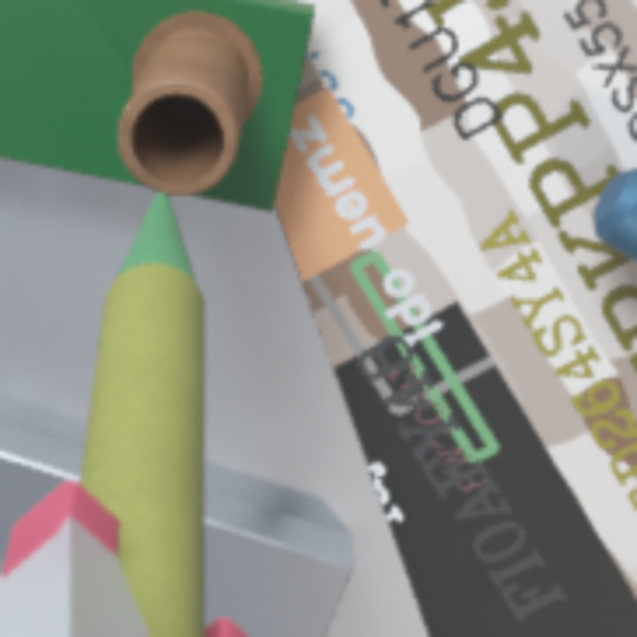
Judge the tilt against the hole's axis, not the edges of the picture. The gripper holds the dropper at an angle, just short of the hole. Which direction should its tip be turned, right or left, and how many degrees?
Right, 5 degrees

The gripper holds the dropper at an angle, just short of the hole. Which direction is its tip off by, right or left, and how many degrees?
Left, 5 degrees

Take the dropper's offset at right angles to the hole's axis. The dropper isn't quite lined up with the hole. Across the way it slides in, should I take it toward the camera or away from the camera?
toward

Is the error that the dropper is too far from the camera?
Yes

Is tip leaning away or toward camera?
toward

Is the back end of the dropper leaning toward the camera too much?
No

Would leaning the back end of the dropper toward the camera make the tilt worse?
No
